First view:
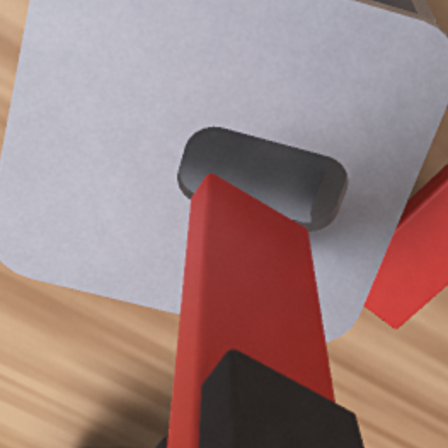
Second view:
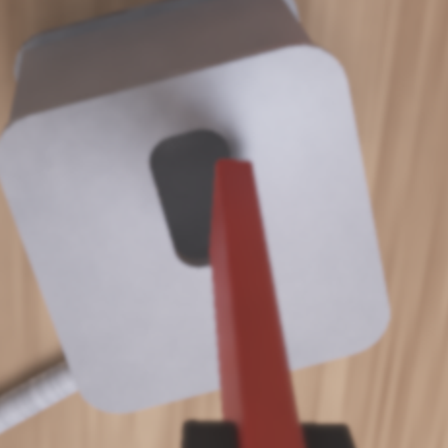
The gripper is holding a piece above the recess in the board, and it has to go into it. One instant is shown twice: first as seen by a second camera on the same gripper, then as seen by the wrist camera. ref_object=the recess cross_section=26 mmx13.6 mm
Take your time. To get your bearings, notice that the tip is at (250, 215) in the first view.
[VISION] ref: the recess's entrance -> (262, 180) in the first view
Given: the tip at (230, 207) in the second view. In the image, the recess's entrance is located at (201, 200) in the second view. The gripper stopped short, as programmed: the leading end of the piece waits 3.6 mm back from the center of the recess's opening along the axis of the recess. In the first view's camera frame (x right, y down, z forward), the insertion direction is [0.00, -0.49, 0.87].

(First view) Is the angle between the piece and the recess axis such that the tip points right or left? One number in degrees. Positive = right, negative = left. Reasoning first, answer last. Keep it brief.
Tip at (250, 215)
30 mm back along its center line: (253, 317)
If it were straight, that would be at (248, 332)
The difference has a component of 5.1 px right
At about 7.92 px/mm, that's 5.1 / 7.92 = 0.6 mm
Its tail end leans asin(0.6 / 30) = 1° that way, so its tip points left
So: -1
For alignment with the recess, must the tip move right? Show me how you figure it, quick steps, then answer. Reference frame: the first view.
Tip at (250, 215), recess at (262, 180)
Gap along the axis ≈ 3.6 mm
Pushed straight in, it lands at (250, 204)
Its miss has a component of 12.7 px left
Scale that way ≈ 6.42 px/mm
Offset = 12.7 / 6.42 = 2.0 mm
So: Yes
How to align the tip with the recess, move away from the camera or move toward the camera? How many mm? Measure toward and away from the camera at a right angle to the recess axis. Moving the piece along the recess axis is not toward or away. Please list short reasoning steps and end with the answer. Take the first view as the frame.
The first view: tip at (250, 215), recess at (262, 180)
The second view: tip at (230, 207), recess at (201, 200)
Let g be the gap along the axis, d the offset away from the first view's camera, and s the offset to the right in the first view
s ≈ -2.0 mm
In the first view it looks 5.3 mm out along the axis: 0.46 g + 0.89 d + 0.01 s = 5.3
In the second view it looks 2.2 mm out along the axis: 0.49 g - 0.28 d - 0.83 s = 2.2
Solving: g = 3.5 mm, d = 4.2 mm
So: 4.2 mm toward
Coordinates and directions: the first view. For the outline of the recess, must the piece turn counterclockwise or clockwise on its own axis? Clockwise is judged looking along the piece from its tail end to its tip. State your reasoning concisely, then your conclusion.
Across its tip, its midline runs from (201, 187) to (296, 242)
Matched to the recess, that would run from (195, 201) to (304, 229)
So it's rolled about 17° clockwise
So: Counterclockwise
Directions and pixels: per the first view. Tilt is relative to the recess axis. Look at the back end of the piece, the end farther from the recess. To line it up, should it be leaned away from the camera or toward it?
Away
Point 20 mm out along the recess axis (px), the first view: (263, 248)
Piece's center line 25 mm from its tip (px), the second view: (241, 297)
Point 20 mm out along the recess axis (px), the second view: (215, 264)
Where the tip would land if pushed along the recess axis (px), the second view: (228, 197)
